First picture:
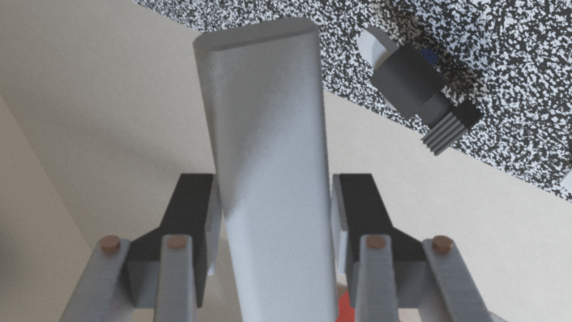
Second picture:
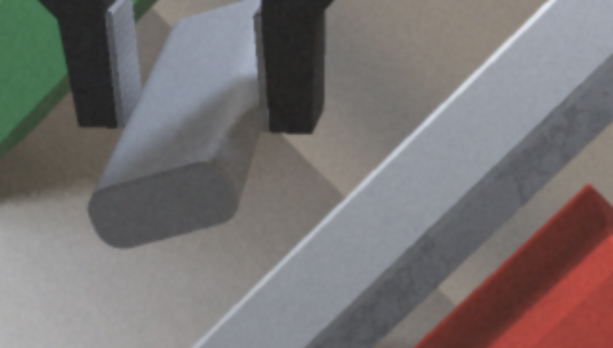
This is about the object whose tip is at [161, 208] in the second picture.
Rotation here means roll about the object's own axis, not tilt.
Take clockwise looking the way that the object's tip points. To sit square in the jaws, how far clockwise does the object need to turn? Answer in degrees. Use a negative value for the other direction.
-16

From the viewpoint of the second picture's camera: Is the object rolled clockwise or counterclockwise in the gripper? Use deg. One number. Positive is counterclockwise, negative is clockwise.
16

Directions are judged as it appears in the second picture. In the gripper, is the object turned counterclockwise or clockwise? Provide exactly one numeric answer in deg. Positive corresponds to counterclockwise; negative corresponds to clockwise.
16

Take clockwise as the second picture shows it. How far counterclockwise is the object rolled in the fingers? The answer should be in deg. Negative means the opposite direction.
16
